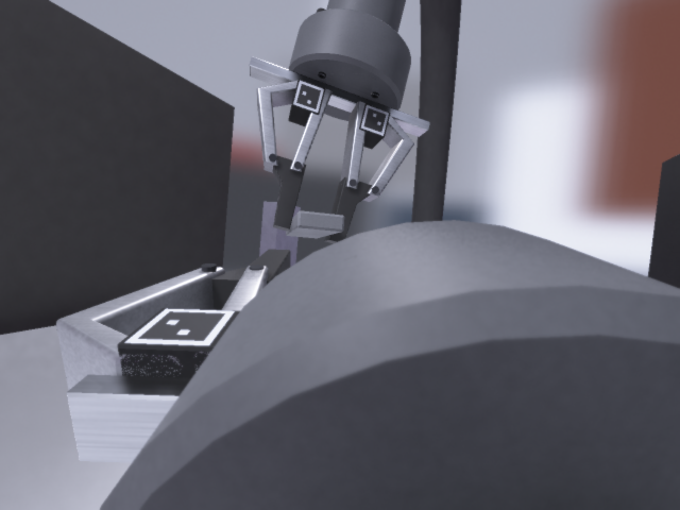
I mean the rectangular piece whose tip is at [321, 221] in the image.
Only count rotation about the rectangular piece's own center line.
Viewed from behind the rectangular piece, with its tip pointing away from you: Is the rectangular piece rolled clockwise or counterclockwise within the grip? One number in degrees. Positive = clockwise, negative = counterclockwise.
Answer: 10

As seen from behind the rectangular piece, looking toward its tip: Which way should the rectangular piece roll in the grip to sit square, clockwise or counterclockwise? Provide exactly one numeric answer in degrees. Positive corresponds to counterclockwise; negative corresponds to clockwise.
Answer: 10

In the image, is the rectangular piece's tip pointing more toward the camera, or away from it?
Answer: toward

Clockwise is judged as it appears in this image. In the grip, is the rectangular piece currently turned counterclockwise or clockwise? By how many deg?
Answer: 10° counterclockwise
